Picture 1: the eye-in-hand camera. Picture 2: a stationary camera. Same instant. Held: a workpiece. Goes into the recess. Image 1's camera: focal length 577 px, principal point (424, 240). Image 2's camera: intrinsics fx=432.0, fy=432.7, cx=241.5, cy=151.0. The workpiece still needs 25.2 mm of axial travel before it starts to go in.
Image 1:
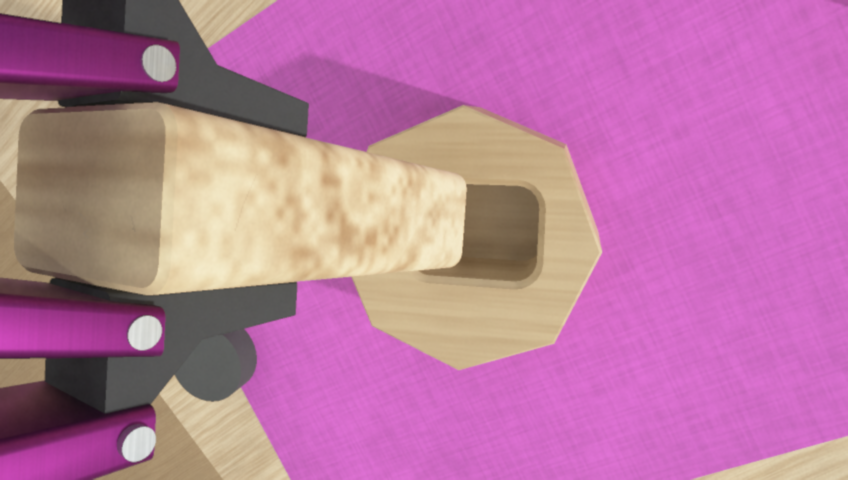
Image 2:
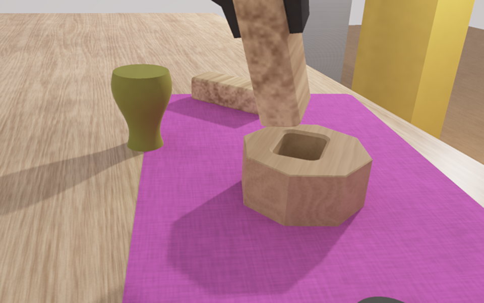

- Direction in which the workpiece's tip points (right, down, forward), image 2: [0.21, 0.79, 0.57]
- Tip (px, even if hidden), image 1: (406, 217)
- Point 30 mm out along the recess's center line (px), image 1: (450, 255)
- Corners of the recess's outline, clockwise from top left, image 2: (286, 129), (328, 136), (317, 160), (270, 151)
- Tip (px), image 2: (286, 111)
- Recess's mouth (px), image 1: (470, 233)
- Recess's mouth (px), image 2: (300, 143)

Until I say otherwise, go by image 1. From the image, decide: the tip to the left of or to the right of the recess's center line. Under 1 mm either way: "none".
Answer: Left

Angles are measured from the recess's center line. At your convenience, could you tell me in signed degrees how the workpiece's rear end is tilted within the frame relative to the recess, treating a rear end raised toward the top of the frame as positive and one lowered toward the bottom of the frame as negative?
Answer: +10°

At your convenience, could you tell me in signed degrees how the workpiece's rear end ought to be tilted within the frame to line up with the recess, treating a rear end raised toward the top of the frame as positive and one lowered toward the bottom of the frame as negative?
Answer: -10°

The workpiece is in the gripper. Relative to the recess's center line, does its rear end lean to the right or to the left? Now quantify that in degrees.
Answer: Left, 14°

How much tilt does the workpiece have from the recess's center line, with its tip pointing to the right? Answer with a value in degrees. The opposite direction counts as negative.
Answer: 14
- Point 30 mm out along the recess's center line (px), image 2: (305, 99)
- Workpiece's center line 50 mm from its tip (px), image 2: (272, 31)

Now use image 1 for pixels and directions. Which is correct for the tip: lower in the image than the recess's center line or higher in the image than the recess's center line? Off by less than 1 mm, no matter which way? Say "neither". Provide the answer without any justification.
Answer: Higher

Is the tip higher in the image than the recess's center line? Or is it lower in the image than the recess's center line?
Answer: Higher
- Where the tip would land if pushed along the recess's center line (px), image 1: (429, 204)
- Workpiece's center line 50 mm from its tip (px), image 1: (273, 207)
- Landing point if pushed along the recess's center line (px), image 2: (282, 149)

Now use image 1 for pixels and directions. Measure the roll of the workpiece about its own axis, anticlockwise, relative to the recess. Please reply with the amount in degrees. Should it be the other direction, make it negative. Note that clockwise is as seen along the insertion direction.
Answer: 0

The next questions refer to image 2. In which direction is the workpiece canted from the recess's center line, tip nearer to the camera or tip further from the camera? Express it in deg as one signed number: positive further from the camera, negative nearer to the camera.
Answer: 12

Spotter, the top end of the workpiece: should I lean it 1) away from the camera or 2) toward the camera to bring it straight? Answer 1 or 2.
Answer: 1

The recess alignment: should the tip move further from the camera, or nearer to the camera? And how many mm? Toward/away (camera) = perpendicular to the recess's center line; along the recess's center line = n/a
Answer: Further, 11.2 mm

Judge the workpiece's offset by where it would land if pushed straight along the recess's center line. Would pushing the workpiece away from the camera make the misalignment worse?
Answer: No
